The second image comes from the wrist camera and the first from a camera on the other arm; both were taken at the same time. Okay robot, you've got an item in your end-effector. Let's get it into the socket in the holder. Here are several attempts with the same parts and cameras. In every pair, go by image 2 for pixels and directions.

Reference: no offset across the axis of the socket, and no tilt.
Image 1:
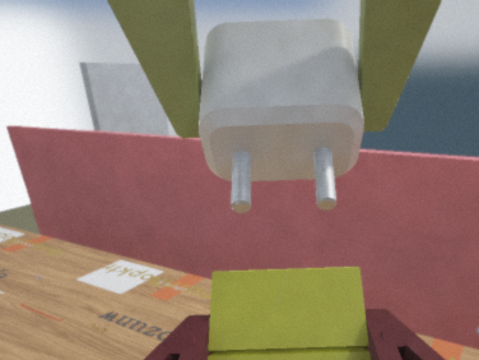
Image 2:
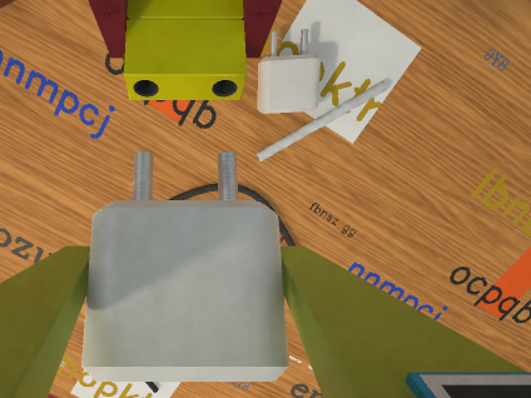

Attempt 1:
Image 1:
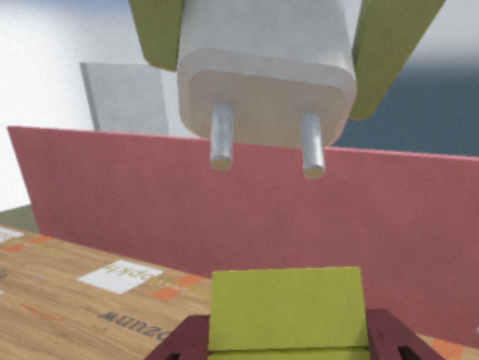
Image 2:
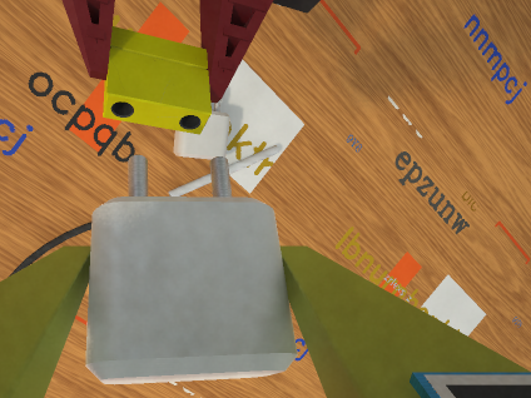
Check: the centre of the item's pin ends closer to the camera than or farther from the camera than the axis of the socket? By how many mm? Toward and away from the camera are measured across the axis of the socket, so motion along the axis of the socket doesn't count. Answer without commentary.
8.3 mm closer
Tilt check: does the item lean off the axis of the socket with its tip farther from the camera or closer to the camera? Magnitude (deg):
0°
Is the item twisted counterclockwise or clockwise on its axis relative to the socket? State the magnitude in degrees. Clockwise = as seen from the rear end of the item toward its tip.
11° counterclockwise
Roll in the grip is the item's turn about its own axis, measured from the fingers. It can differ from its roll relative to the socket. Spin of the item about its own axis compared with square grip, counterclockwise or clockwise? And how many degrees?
6° clockwise
